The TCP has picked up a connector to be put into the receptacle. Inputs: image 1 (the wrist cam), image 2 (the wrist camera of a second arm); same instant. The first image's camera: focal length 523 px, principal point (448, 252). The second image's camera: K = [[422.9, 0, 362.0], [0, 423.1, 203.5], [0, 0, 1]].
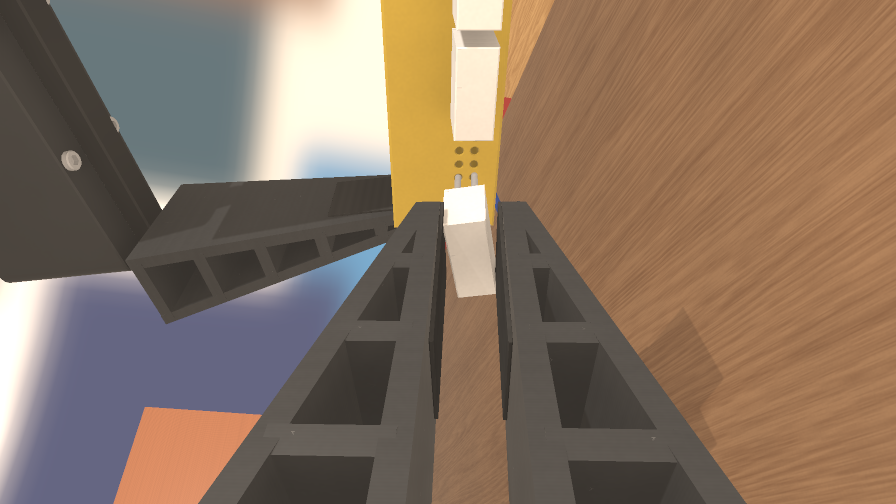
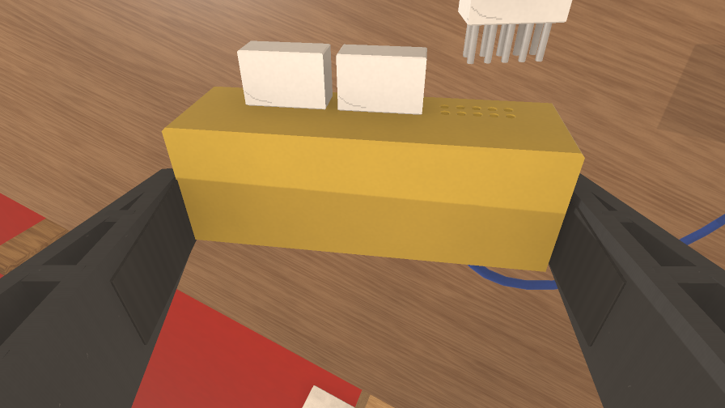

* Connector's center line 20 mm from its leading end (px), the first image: (470, 260)
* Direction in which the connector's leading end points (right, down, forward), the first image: [0.03, -0.62, 0.79]
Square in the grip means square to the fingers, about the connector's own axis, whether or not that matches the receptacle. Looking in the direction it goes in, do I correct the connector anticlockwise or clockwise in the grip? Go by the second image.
clockwise
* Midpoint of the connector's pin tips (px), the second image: (501, 58)
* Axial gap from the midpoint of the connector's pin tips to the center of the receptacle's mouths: 11.7 mm
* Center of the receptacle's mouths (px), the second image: (476, 111)
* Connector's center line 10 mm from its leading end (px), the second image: (512, 6)
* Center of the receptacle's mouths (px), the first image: (466, 164)
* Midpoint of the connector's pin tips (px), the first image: (470, 203)
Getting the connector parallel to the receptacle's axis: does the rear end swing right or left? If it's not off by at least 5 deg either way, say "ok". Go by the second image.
ok
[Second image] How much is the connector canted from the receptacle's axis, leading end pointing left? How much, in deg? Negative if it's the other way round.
1
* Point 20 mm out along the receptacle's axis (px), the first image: (474, 212)
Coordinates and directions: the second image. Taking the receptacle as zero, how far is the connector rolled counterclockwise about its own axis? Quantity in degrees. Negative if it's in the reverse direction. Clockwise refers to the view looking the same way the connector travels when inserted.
11
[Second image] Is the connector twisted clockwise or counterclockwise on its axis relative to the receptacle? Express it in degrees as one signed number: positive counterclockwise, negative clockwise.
11
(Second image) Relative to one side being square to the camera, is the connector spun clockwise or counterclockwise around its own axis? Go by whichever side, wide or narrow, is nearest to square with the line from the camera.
Counterclockwise
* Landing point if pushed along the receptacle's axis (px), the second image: (491, 111)
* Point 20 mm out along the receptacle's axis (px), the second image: (492, 14)
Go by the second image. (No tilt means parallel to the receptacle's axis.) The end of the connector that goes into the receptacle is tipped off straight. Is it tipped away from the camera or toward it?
away
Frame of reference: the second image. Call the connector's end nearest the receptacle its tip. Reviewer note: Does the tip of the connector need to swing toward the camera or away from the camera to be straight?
The tip needs to swing 5° toward the camera.
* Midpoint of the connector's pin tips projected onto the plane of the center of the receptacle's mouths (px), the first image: (466, 176)
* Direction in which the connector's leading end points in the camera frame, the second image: [0.02, 0.76, 0.65]
